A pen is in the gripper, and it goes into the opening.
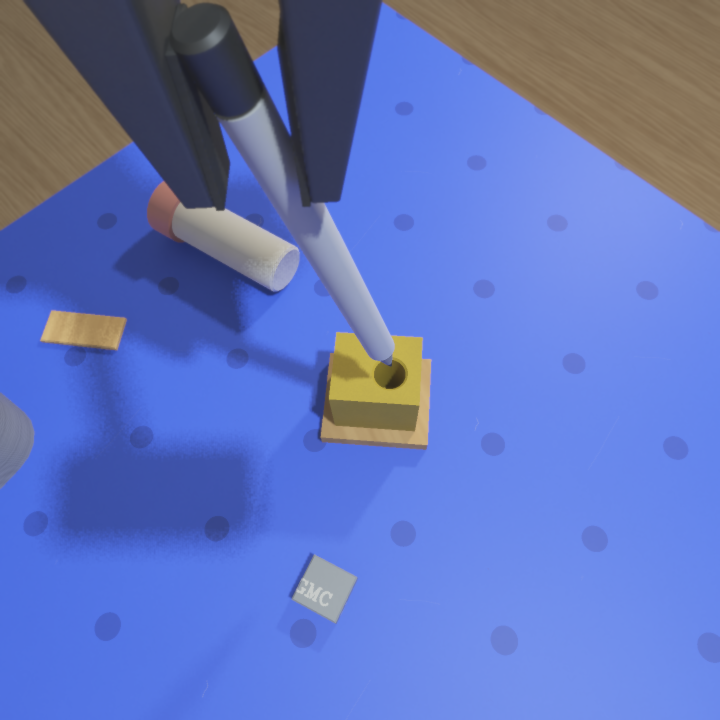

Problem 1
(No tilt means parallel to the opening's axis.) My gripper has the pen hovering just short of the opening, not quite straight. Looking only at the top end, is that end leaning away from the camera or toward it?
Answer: Toward the camera.
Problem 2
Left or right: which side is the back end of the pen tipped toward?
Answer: Left
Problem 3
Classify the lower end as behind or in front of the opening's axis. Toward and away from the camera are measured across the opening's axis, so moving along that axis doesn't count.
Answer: in front
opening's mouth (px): (389, 373)
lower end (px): (390, 365)
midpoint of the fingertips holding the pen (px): (265, 185)
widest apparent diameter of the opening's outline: 32 px
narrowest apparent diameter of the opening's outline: 29 px
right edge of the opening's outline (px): (405, 374)
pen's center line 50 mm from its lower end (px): (355, 303)
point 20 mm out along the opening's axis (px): (390, 352)
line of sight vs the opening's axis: 23°
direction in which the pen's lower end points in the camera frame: [0.24, 0.34, 0.91]
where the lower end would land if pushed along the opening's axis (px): (389, 393)
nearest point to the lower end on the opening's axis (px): (390, 343)
